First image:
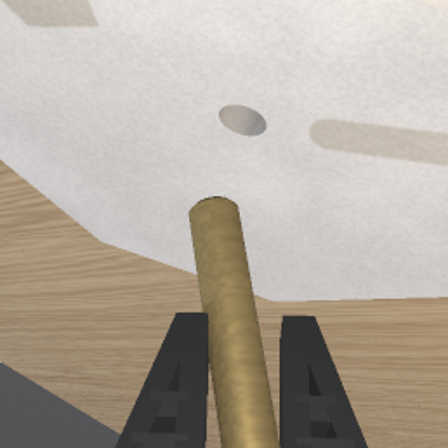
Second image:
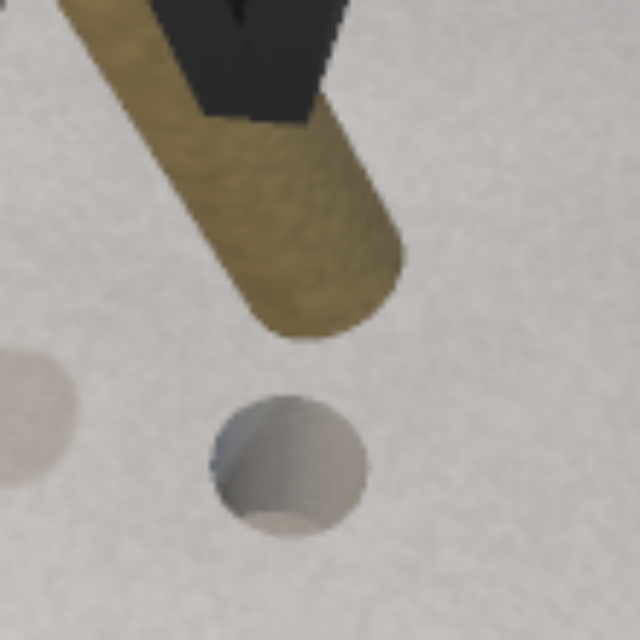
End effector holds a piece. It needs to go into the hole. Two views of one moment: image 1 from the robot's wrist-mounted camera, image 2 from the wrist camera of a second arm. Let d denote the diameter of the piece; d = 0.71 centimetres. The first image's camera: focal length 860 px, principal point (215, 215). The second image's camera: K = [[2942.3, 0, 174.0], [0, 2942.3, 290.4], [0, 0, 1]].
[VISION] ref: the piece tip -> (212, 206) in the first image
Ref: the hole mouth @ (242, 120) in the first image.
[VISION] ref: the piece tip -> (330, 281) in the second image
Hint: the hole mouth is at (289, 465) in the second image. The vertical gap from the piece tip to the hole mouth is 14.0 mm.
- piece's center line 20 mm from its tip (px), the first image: (233, 338)
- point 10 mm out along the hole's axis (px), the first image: (223, 176)
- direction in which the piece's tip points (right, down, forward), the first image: [-0.14, -0.87, 0.48]
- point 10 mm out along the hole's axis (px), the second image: (303, 364)
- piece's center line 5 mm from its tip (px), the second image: (290, 212)
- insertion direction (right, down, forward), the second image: [-0.03, 0.49, 0.87]
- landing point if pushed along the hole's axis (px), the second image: (308, 429)
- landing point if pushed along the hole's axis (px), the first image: (240, 128)
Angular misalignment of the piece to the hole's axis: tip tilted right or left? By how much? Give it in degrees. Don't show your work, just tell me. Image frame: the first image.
25° left
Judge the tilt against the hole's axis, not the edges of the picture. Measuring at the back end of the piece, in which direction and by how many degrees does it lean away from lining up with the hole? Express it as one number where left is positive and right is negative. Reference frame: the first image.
-25°
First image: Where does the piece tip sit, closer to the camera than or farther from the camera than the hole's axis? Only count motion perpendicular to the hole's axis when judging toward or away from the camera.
farther
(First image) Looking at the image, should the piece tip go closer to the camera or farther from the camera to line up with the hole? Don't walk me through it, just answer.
closer
